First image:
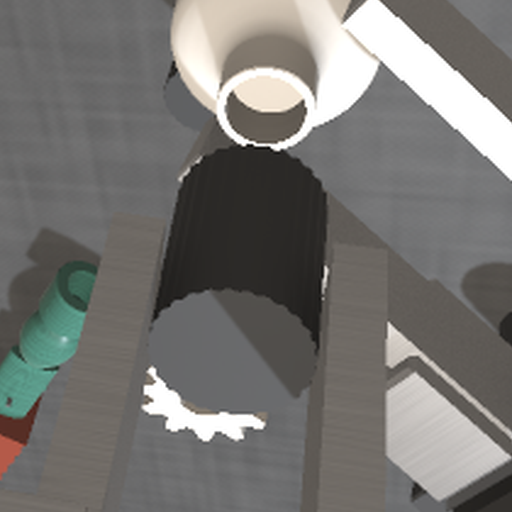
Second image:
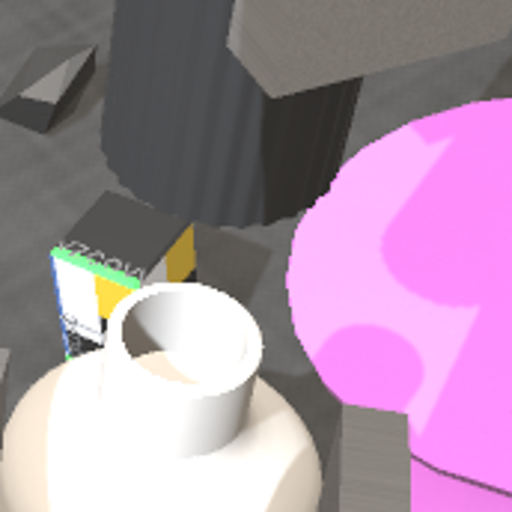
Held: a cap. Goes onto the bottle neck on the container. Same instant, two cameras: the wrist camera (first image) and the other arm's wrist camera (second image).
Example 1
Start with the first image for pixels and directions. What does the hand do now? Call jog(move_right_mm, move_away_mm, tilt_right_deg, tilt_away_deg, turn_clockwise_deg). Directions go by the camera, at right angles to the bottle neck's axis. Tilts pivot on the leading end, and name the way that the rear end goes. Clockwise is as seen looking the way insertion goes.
jog(0.0, -0.1, 0, 0, 0)
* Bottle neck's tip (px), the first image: [265, 110]
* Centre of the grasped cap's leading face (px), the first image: [252, 205]
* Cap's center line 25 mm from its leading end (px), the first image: [235, 327]
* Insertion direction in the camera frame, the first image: [0.19, -0.59, 0.78]
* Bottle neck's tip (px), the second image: [184, 335]
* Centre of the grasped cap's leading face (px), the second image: [219, 145]
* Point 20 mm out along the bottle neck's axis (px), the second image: [213, 180]
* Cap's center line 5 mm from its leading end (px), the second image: [227, 100]
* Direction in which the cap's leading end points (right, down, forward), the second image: [-0.02, 0.67, 0.74]
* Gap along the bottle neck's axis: 0.0240 m
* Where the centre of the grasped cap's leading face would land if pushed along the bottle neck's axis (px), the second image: [184, 335]
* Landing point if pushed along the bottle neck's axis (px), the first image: [265, 111]
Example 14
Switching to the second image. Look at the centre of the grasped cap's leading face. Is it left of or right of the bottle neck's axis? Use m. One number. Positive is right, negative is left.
-0.0001
